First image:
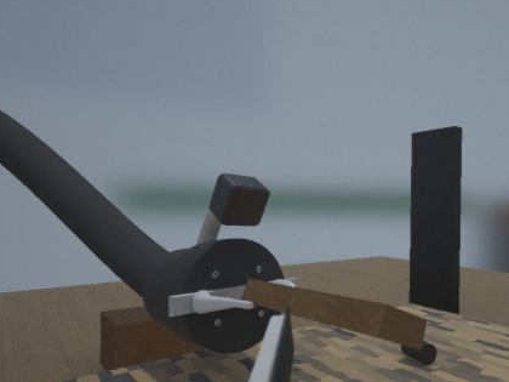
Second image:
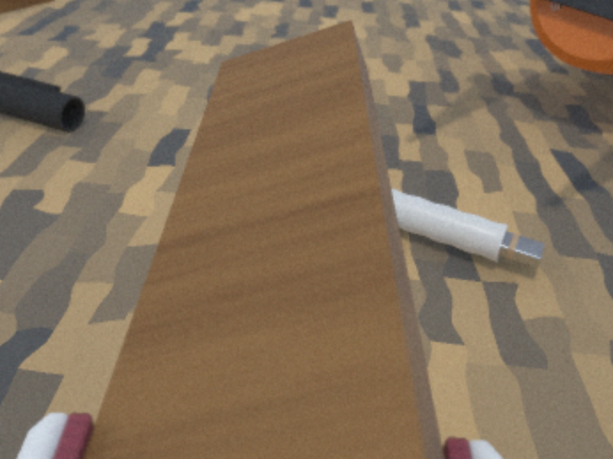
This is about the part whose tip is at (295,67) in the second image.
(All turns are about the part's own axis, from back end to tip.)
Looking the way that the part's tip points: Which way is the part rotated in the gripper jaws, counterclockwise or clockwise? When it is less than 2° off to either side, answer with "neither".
Counterclockwise

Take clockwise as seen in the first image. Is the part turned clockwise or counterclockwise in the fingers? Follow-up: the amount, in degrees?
23° clockwise
